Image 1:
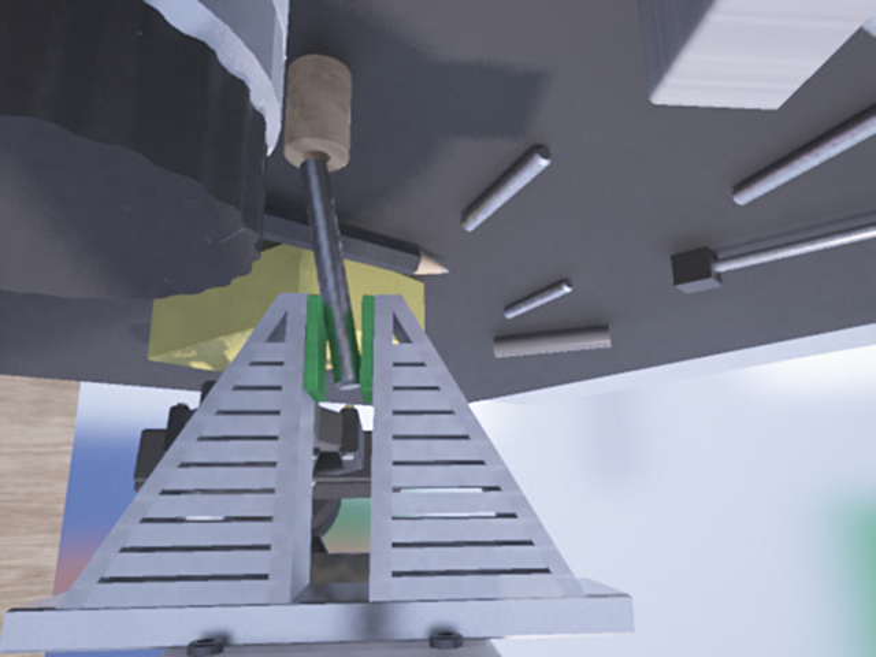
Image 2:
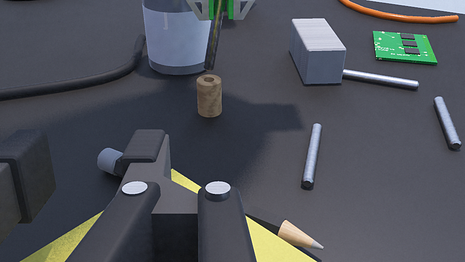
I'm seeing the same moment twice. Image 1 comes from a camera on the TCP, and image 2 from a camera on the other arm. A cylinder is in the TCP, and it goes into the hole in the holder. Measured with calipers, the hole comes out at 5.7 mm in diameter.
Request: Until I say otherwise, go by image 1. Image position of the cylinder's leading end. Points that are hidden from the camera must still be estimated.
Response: (312,161)

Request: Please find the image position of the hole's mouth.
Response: (316,157)

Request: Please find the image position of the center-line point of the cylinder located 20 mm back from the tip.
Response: (328,255)

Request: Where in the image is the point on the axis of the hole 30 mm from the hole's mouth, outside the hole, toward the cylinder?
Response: (310,296)

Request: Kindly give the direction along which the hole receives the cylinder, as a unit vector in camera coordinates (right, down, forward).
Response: [-0.01, -0.97, 0.26]

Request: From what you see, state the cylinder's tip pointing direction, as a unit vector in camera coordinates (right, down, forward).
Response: [-0.20, -0.95, 0.24]

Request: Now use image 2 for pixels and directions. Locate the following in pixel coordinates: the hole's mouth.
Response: (208,79)

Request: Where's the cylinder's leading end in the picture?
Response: (208,69)

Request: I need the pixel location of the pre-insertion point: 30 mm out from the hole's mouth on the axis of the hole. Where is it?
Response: (207,24)

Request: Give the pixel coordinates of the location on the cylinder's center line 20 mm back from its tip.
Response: (214,33)

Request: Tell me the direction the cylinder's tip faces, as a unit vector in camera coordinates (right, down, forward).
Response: [-0.19, 0.83, 0.53]

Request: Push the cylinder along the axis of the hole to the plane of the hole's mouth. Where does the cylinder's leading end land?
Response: (208,75)

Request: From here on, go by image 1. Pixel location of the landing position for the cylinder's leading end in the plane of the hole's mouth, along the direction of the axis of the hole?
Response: (313,144)

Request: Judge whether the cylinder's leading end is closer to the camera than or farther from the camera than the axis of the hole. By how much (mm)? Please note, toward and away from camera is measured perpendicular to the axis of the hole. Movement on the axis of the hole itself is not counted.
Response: 4.6 mm closer

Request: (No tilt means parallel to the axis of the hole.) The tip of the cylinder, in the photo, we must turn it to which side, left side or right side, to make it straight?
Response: right

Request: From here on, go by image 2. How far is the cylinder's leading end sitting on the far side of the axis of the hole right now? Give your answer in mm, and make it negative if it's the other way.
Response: +4.7

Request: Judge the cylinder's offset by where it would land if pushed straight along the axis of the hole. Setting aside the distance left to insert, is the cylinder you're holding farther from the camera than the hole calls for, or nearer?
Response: Farther
